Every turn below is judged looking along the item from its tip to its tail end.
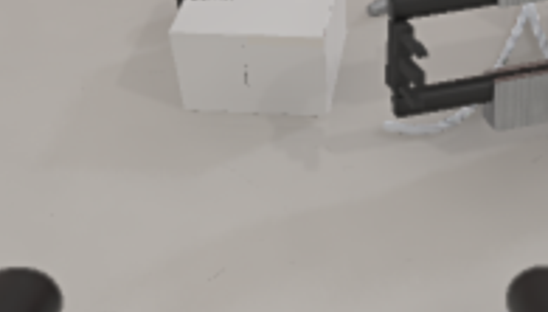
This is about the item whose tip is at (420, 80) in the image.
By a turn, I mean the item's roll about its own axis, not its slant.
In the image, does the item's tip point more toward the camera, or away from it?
Toward
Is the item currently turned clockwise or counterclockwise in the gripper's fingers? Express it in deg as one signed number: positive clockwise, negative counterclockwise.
7
